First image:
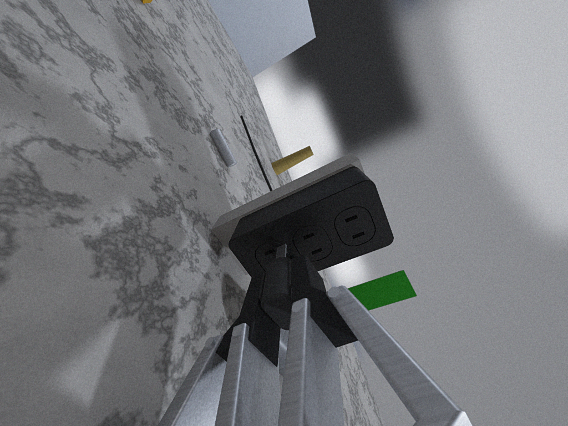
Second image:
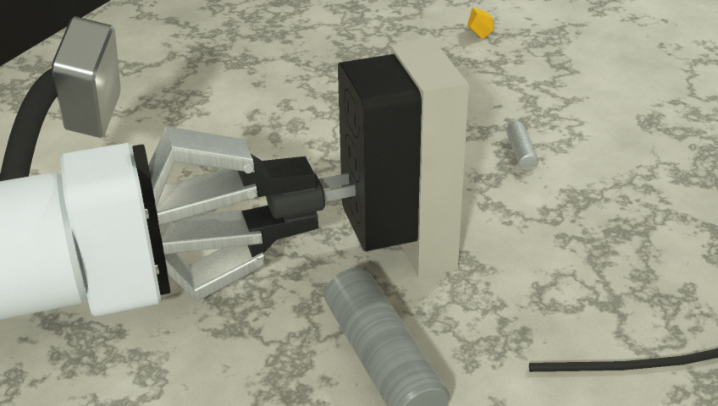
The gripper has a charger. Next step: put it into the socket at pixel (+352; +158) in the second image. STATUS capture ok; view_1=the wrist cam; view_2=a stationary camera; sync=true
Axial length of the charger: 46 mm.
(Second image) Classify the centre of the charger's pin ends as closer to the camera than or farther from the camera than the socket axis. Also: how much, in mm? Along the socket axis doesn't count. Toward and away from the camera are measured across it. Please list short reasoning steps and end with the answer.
The second image: leading end at [352, 184], socket at [352, 158]
The first image: leading end at [287, 253], socket at [312, 243]
Let g be the gap along the axis, d the offset away from the second image's camera, and s the offset downward in the second image
s ≈ 13.8 mm
In the second image it looks 2.6 mm out along the axis: 0.97 g + 0.22 d = 2.6
In the first image it looks -17.1 mm across the axis (right is positive): -0.8 d - 0.6 s = -17.1
Solving: g = 0.2 mm, d = 11.0 mm
Answer: Farther, 11.0 mm

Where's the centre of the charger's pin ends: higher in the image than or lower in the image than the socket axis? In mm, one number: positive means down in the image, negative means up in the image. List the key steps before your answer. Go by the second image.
Leading end at [352, 184], socket at [352, 158]
Gap along the axis ≈ 0.2 mm
Pushed straight in, it lands at [352, 184]
Its miss has a component of 25.6 px down in the image
Scale that way ≈ 1.86 px/mm
Offset = 25.6 / 1.86 = 13.8 mm
Answer: 13.8

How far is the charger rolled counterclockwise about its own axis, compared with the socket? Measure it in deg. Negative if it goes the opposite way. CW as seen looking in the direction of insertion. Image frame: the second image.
4

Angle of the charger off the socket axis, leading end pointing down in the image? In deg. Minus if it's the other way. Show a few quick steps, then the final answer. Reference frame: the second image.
Leading end at [352, 184]
30 mm back along its center line: [298, 194]
If it were straight, that would be at [298, 194]
The difference has a component of 0.0 px up in the image
At about 1.86 px/mm, that's 0.0 / 1.86 = 0.0 mm
Its tail end leans asin(0.0 / 30) = 0° that way
Answer: 0
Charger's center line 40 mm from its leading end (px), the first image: [285, 303]
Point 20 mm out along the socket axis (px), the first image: [315, 264]
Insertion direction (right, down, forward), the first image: [0.04, -0.44, 0.90]
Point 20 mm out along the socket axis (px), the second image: [316, 164]
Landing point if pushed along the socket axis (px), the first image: [287, 252]

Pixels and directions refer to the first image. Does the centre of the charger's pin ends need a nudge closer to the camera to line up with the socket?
Yes

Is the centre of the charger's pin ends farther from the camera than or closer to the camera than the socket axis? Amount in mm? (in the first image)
Farther, 6.2 mm
